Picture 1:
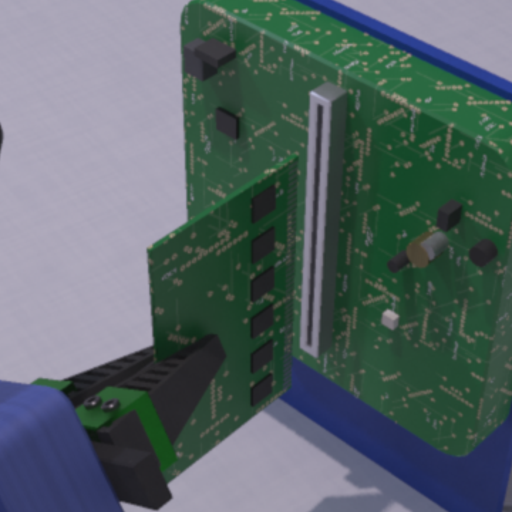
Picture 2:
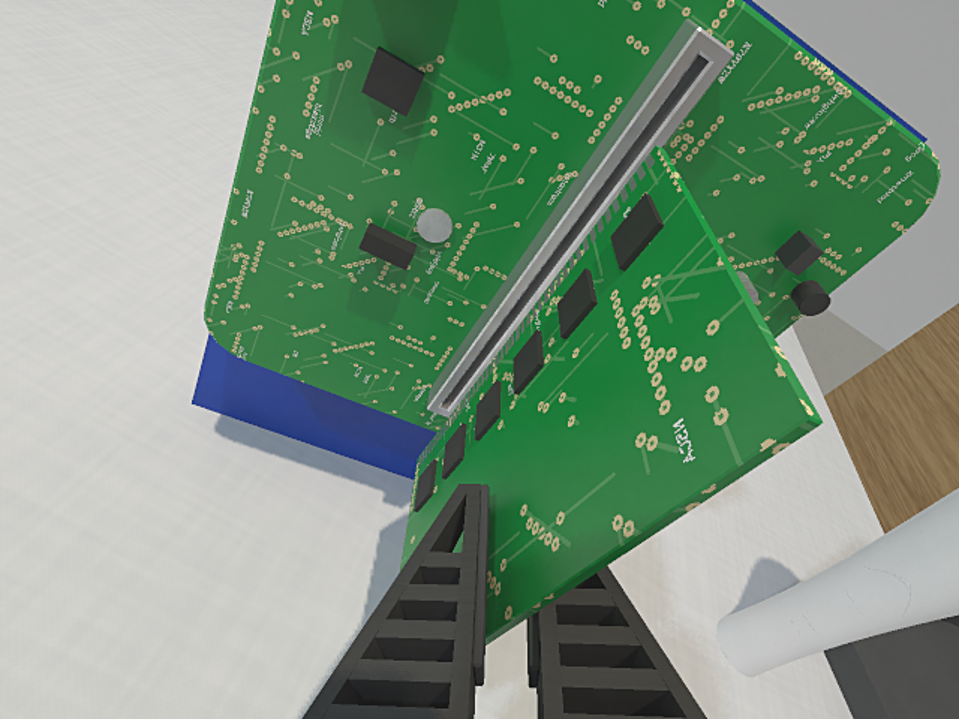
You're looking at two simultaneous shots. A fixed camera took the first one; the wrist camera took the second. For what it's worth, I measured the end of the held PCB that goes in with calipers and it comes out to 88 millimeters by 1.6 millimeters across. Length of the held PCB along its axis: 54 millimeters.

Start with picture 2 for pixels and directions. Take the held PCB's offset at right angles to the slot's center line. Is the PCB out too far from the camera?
Yes

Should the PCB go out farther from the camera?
No

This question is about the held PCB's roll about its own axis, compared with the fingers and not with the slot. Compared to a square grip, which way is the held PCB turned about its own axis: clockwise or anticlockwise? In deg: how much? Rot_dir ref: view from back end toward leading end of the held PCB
30° clockwise
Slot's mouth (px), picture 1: (313, 236)
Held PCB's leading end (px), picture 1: (293, 279)
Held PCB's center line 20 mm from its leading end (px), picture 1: (245, 313)
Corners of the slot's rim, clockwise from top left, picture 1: (316, 109), (321, 112), (310, 344), (305, 341)
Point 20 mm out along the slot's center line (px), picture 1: (265, 269)
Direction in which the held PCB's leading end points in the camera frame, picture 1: [0.68, -0.50, 0.54]
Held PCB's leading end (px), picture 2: (510, 341)
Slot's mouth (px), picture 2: (541, 278)
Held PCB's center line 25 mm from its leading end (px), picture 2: (510, 439)
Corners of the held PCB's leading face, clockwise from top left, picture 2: (646, 156), (654, 161), (427, 455), (421, 453)
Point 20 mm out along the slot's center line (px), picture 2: (546, 343)
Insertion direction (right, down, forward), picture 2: [0.04, -0.67, 0.74]
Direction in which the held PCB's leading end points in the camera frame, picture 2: [0.04, -0.67, 0.74]
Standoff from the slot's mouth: 8 mm
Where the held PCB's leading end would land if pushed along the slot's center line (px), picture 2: (510, 317)
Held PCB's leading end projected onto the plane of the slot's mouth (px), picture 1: (311, 266)

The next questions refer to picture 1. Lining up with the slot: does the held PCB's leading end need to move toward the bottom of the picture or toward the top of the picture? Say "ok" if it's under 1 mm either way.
Up

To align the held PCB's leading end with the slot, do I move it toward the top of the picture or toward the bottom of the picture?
Up
